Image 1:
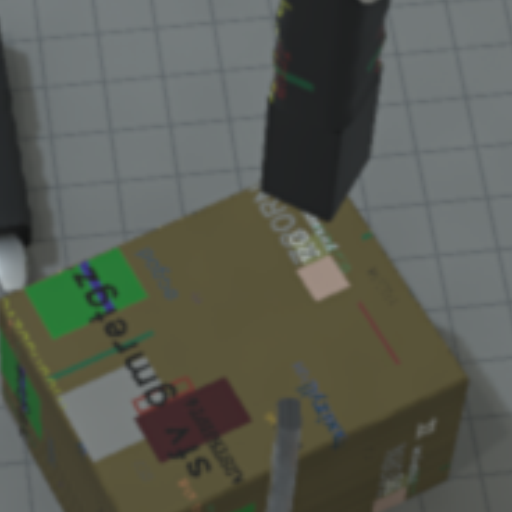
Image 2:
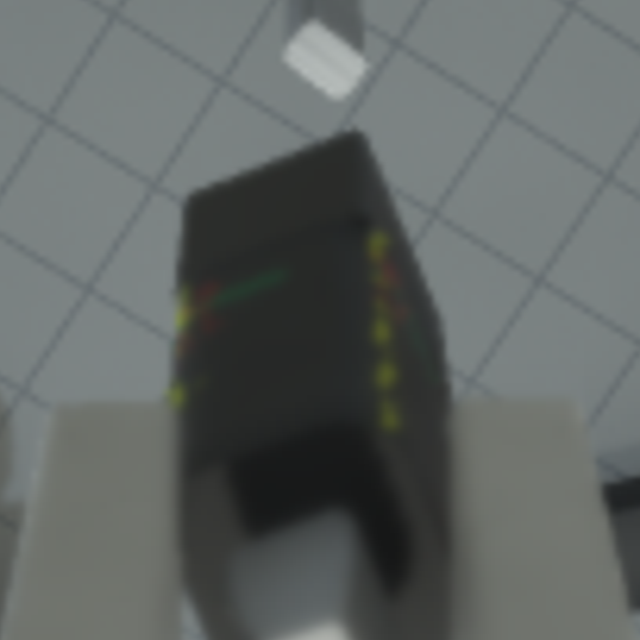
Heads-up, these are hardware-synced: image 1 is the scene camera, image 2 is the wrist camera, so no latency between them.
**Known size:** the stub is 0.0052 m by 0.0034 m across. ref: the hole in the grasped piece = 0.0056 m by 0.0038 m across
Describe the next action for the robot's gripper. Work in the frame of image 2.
Roll the grasped piece 30° counterclockwise, as seen from its rear end. Shift the grasped piece 1.0 mm right and 0.8 mm down in the image. Then slide it straight on.
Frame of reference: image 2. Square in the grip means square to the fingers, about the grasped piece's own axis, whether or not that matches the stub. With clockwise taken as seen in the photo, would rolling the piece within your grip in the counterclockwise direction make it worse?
Yes
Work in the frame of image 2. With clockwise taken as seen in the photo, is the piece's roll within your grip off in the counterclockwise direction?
Yes
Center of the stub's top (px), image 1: (289, 413)
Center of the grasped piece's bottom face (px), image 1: (315, 173)
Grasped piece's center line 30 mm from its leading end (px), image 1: (329, 40)
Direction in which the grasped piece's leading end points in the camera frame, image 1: [0.02, 0.53, 0.85]
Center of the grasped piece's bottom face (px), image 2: (313, 264)
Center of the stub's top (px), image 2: (325, 60)
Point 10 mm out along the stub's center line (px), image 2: (326, 88)
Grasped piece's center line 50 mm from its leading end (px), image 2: (317, 533)
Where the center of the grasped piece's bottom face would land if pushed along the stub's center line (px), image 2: (310, 47)
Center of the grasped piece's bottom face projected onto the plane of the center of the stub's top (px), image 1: (289, 406)
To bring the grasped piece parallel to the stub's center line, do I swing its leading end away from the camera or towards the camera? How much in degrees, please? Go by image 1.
0°
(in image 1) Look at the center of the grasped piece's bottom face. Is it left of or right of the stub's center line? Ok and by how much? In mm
Left, 0.1 mm
